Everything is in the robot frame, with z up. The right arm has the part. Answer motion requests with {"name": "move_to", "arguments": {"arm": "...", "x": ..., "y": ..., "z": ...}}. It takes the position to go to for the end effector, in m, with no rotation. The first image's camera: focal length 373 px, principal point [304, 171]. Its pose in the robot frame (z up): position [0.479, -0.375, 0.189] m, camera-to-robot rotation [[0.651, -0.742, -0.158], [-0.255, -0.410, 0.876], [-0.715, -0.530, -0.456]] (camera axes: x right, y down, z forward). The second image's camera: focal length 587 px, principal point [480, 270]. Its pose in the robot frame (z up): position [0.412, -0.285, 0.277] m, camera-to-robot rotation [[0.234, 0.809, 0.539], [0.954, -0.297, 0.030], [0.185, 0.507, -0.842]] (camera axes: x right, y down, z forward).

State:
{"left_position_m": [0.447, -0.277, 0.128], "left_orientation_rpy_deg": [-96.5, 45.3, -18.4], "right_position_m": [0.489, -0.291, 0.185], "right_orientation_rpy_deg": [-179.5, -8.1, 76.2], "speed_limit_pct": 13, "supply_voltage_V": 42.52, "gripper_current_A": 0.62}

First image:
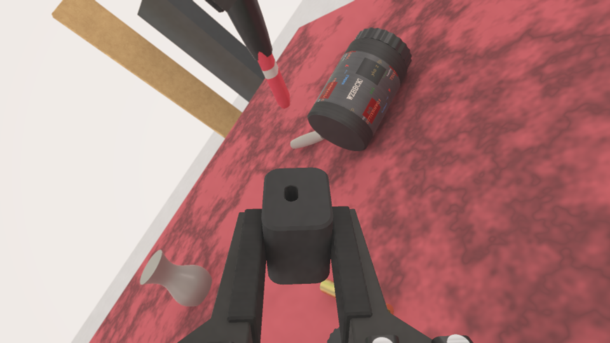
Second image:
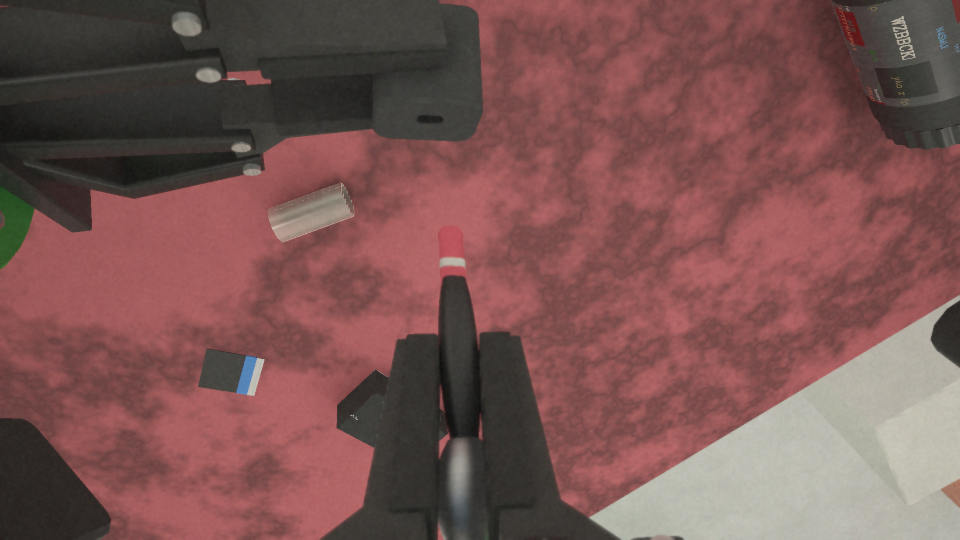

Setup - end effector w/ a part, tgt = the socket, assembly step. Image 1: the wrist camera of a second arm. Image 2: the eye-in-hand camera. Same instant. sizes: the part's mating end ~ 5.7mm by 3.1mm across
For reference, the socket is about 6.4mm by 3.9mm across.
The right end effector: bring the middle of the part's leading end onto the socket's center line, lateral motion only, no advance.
{"name": "move_to", "arguments": {"arm": "right", "x": 0.488, "y": -0.295, "z": 0.185}}
